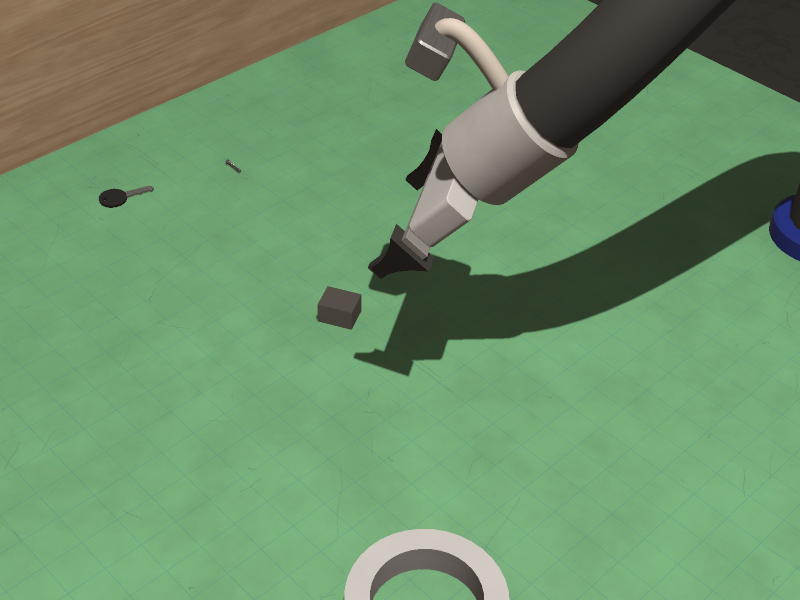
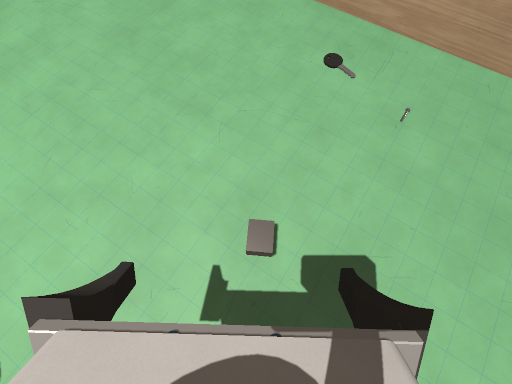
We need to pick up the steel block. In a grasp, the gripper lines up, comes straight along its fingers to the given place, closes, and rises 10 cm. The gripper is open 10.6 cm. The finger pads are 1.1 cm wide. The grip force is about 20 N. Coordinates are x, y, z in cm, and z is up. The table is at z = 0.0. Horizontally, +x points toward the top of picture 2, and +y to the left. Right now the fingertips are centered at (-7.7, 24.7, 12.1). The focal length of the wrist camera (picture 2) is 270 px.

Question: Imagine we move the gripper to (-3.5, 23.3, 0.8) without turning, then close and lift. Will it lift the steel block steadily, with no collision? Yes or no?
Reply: Yes
